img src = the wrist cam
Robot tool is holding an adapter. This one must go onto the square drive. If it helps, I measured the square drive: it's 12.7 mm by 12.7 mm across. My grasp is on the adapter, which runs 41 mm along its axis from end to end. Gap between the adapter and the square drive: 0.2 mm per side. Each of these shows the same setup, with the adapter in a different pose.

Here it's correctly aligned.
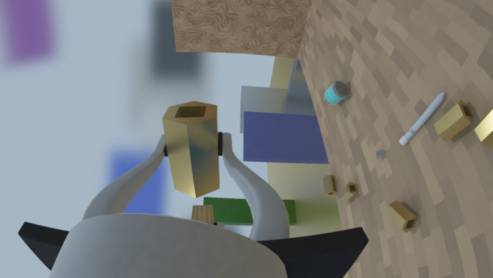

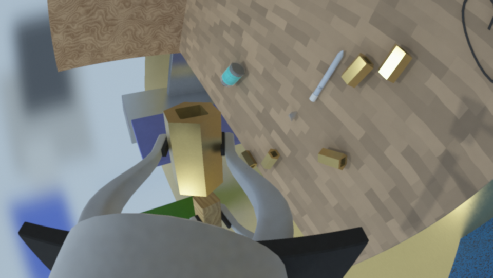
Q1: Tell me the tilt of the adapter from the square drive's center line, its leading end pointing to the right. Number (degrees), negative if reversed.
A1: 0

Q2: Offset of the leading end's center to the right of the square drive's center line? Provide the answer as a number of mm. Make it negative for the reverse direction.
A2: -3.5

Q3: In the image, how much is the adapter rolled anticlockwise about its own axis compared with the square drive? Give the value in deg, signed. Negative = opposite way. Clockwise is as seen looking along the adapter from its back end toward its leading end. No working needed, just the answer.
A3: -11

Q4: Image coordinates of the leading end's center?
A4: (198, 180)

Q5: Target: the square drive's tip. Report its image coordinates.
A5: (206, 198)

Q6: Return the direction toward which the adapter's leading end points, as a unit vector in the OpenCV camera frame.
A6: [-0.03, 0.87, 0.50]
